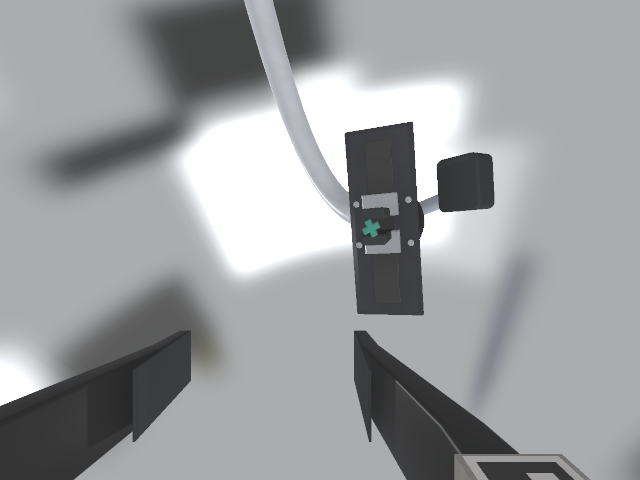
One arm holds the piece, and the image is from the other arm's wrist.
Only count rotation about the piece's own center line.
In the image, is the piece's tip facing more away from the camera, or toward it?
toward
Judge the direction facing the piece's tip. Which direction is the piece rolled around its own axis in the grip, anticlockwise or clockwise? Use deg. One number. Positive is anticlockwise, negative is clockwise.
23
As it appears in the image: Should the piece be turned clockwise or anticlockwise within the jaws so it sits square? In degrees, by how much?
clockwise, 23°
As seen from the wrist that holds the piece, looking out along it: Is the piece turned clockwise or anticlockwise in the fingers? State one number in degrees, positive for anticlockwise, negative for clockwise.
-23
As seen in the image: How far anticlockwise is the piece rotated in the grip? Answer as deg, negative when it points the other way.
23
